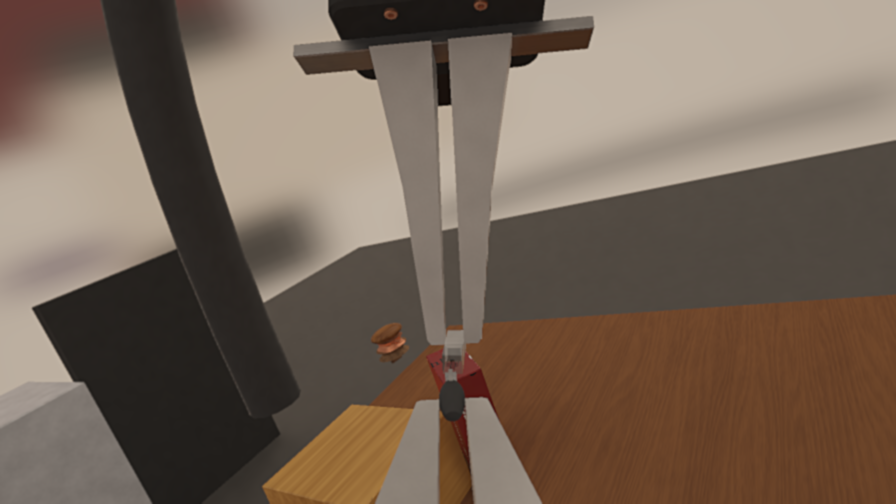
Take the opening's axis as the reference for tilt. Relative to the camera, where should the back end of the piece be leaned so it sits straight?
Away from the camera

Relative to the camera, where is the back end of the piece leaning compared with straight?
Toward the camera

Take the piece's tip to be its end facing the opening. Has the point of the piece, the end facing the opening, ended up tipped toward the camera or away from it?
Away from it

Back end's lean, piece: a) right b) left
a

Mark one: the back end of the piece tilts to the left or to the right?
right

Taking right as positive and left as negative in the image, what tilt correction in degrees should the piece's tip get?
5°
